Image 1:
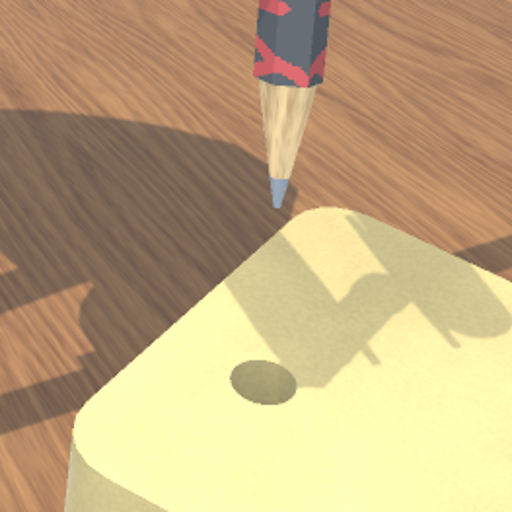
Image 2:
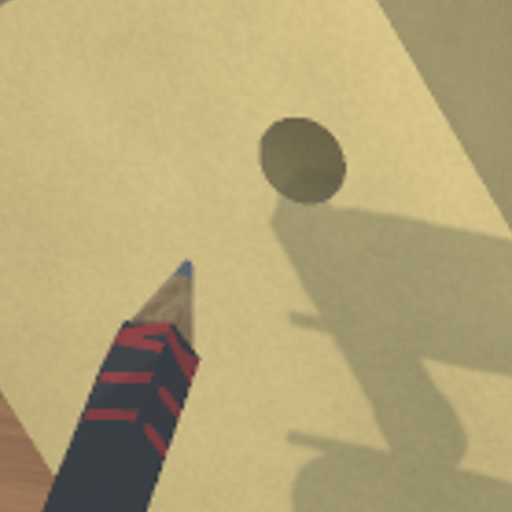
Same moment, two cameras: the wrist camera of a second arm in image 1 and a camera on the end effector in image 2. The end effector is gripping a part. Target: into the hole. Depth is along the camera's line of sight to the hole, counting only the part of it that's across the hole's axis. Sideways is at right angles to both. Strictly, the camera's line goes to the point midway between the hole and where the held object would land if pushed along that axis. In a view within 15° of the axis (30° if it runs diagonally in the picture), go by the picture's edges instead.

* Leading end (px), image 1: [276, 207]
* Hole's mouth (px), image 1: [263, 382]
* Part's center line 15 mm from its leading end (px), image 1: [287, 90]
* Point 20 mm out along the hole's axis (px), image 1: [289, 270]
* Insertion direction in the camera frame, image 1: [-0.22, 0.75, 0.63]
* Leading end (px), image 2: [187, 263]
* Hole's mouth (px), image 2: [301, 160]
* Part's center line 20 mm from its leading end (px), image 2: [143, 379]
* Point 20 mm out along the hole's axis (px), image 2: [214, 244]
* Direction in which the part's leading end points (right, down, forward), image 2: [0.29, -0.56, 0.78]
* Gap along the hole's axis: 29 mm
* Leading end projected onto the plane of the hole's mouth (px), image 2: [319, 139]
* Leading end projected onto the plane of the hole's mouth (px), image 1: [240, 377]
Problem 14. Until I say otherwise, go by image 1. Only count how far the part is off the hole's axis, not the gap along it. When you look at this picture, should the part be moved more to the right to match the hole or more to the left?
right
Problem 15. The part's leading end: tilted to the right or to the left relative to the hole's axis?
Right
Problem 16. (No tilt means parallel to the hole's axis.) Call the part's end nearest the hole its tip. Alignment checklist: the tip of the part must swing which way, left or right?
left
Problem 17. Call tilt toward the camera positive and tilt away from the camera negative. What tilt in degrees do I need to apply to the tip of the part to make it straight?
-14°
